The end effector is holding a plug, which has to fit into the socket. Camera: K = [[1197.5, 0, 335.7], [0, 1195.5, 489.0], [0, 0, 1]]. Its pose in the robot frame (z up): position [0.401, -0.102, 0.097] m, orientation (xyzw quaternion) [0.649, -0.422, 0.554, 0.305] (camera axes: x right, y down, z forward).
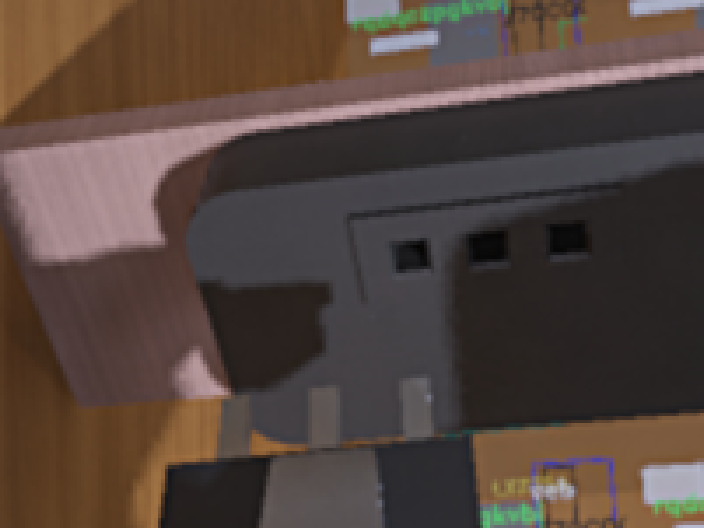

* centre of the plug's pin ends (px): (325, 397)
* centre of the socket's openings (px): (488, 250)
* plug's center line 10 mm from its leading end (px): (325, 449)
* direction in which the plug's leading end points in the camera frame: [0.00, -0.71, 0.70]
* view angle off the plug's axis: 41 degrees
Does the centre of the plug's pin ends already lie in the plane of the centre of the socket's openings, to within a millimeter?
no
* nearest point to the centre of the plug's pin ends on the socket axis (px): (486, 395)
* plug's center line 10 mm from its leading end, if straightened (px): (317, 447)
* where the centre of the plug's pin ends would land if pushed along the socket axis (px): (349, 254)
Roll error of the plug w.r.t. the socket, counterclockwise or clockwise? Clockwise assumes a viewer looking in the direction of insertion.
clockwise
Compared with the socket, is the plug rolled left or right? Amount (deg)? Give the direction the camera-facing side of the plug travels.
right, 3 degrees
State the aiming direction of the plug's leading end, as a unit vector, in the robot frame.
[0.96, -0.28, -0.09]
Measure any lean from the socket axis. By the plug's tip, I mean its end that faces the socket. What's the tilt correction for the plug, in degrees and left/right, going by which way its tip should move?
6° right
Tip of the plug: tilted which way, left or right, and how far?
6° to the left
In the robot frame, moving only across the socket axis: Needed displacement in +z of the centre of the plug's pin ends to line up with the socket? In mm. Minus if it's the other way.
+21
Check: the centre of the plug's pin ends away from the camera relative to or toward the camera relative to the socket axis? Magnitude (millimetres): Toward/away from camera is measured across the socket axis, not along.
away, 3 mm
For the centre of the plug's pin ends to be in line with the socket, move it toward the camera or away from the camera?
toward
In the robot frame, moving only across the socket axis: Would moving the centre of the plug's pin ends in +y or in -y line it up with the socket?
-y
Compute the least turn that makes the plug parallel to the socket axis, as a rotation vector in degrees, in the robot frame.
[-2, -5, -3]
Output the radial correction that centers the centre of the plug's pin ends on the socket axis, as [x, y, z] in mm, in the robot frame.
[-0.7, -1.9, 21.2]
